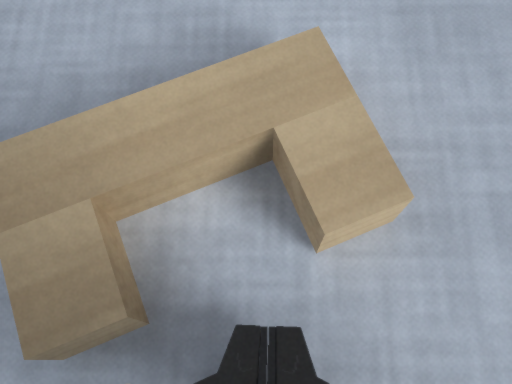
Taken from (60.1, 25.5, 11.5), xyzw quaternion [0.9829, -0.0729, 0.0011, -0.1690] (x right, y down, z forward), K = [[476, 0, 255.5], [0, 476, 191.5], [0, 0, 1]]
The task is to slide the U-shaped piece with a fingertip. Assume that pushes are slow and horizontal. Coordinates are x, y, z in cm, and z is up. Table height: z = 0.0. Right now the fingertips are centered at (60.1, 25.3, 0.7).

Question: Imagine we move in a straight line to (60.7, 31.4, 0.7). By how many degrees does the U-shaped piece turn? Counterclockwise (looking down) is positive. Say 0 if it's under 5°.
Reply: 21
